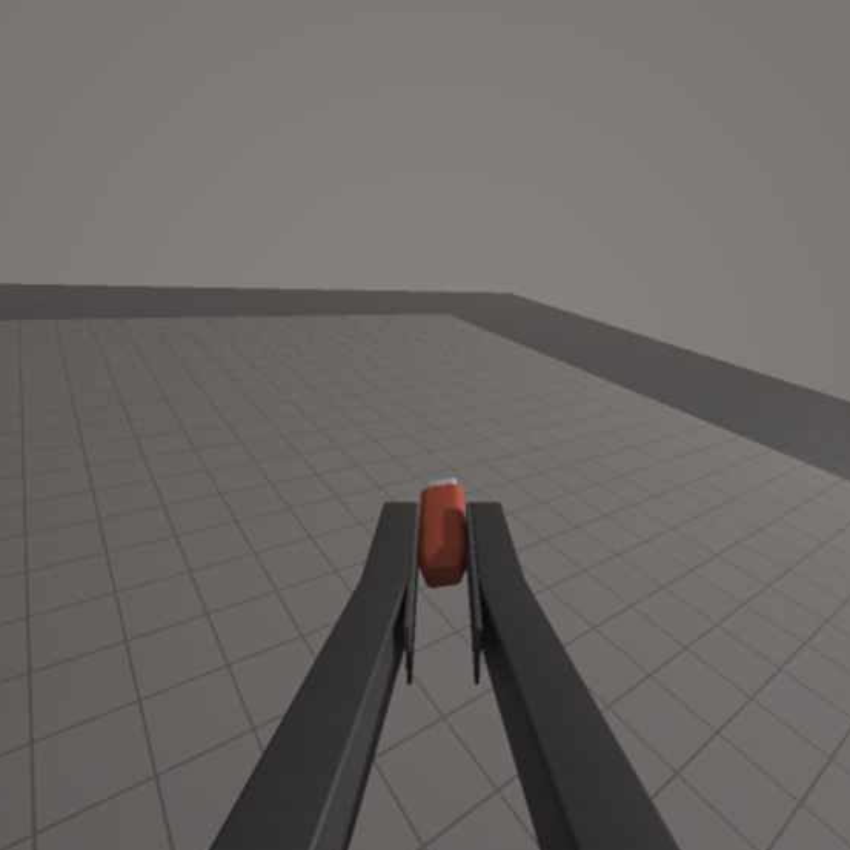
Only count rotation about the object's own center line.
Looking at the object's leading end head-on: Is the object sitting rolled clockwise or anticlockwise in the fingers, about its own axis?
clockwise
